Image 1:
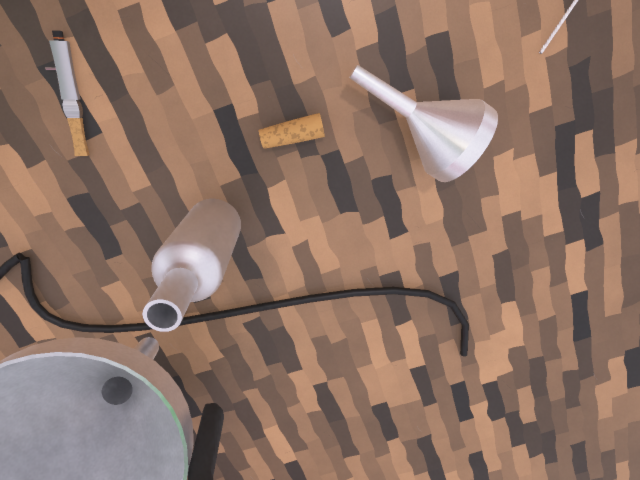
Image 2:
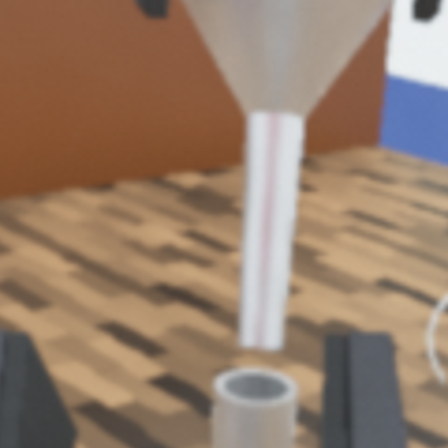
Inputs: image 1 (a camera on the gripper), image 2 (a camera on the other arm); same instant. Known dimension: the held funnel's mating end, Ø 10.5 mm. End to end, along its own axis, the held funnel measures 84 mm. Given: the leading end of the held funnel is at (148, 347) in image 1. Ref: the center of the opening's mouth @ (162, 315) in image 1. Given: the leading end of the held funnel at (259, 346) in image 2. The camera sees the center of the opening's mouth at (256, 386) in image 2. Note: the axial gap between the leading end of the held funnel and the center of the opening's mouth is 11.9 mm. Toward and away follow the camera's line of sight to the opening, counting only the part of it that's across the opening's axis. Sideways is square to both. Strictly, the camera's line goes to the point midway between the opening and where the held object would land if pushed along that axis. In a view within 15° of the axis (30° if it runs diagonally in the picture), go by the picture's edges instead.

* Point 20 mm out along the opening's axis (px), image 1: (145, 344)
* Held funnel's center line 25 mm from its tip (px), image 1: (132, 370)
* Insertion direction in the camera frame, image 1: [-0.06, -0.37, 0.93]
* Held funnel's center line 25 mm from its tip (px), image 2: (268, 211)
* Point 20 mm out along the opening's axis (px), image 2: (262, 291)
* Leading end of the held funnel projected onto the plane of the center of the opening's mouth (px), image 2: (256, 403)
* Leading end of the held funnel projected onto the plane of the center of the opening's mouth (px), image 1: (158, 329)

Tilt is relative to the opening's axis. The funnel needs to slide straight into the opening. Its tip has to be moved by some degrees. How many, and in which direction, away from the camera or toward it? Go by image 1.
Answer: 21 degrees, toward the camera.

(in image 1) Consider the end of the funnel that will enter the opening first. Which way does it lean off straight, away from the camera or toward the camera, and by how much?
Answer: Away from the camera, 21°

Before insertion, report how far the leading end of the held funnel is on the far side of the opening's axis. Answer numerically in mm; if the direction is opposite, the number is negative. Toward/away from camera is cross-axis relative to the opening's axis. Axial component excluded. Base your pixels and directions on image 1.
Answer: 7.7

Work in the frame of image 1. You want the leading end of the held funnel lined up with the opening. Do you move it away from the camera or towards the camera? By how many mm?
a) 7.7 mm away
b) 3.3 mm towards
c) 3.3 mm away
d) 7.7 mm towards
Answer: d

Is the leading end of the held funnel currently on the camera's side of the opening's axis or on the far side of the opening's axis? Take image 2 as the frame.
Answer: Camera's side

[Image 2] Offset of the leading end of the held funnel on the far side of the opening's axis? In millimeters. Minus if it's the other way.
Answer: -7.8
